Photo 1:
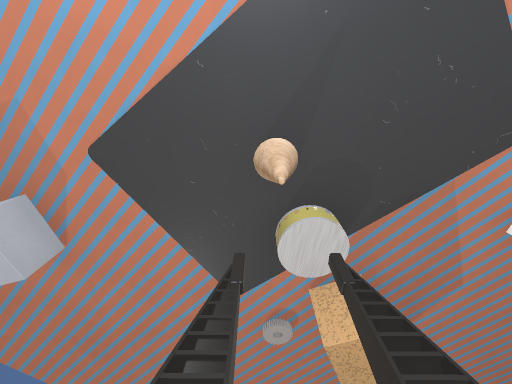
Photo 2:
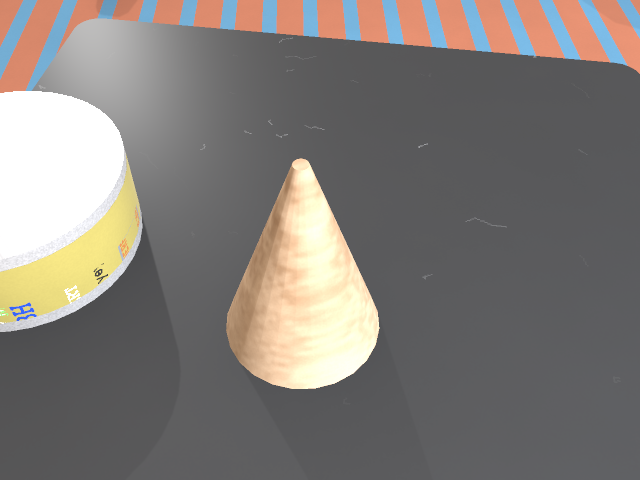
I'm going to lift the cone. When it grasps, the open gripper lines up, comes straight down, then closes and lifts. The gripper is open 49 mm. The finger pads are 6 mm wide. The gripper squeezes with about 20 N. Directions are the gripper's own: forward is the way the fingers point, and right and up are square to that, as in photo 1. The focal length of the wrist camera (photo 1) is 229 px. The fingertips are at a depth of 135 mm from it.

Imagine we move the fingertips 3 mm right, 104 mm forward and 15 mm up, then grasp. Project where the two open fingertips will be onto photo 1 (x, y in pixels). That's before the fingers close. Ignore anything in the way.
(253, 176) and (303, 176)

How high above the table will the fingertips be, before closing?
47 mm

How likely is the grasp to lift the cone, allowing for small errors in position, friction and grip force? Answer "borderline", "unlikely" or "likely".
likely
